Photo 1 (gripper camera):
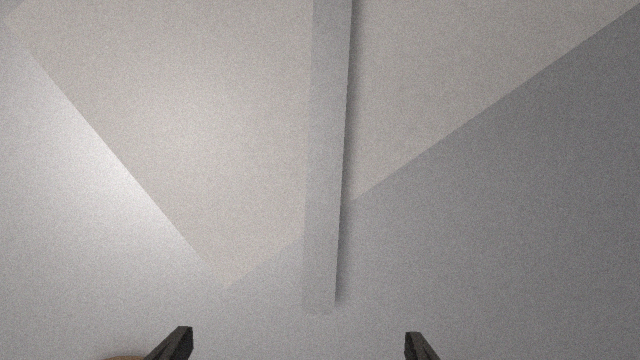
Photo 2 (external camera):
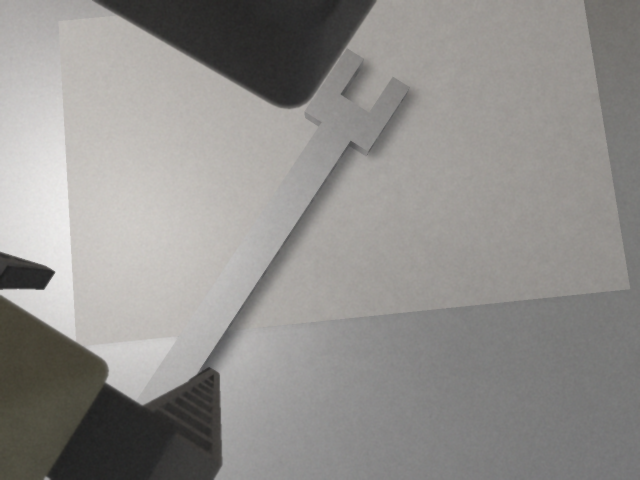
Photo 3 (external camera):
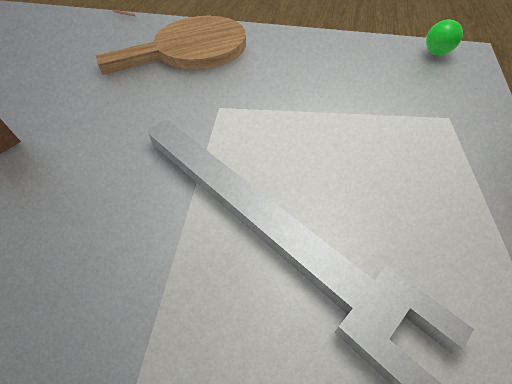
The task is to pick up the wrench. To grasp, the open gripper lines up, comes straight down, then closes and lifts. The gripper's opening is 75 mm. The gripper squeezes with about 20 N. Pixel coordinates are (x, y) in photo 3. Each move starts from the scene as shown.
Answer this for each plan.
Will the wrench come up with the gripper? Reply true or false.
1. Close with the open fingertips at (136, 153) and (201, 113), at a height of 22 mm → false
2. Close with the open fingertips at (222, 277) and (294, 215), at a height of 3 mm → true
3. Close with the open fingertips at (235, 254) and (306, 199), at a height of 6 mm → true
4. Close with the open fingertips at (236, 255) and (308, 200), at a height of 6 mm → true
